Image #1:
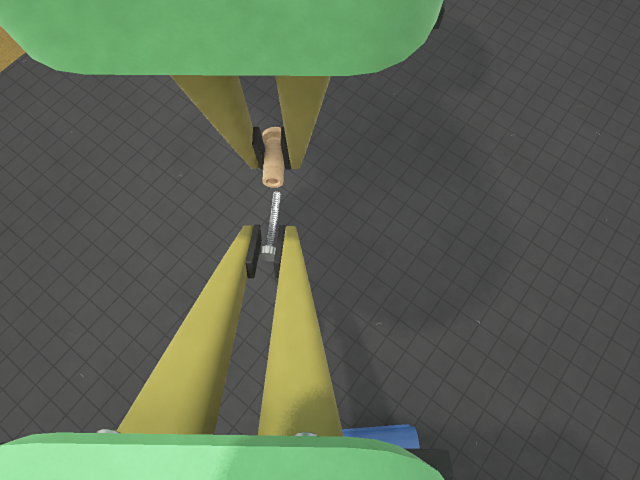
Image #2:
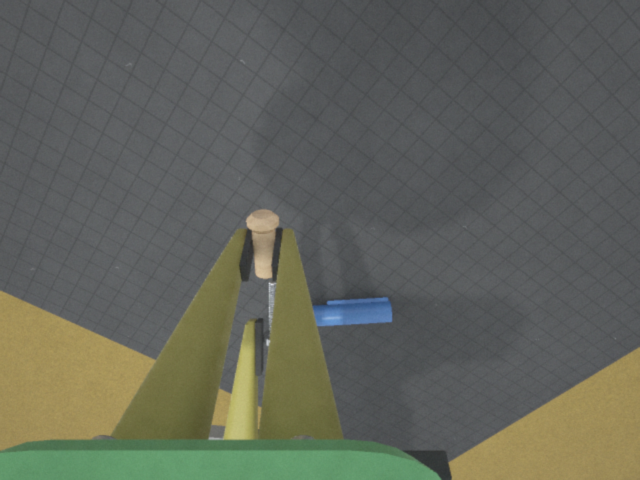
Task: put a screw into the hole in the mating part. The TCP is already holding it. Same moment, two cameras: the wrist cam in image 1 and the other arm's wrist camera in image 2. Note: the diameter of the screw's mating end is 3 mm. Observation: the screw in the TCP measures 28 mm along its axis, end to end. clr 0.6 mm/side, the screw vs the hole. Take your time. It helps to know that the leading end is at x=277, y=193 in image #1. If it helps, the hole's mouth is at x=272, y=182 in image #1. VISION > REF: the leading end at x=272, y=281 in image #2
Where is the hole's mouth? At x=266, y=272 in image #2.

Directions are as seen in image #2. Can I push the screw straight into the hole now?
Not yet. Swing the screw's back end 4° right and 4° to the far side, pivoting on its leading end. Move the screw 2.0 mm left. Then slide it straight in.
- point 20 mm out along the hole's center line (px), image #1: x=269, y=228
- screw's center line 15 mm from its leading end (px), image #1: x=272, y=226
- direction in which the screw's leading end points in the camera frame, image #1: [0.07, -0.88, 0.48]
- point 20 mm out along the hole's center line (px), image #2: x=269, y=314
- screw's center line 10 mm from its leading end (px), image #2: x=272, y=304
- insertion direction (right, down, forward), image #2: [0.00, -0.87, -0.49]
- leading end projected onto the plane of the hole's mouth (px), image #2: x=271, y=271
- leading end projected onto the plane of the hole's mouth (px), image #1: x=277, y=183

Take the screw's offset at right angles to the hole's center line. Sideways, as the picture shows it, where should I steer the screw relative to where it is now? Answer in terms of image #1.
Further left

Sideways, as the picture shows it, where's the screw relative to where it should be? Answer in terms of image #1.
Too far right
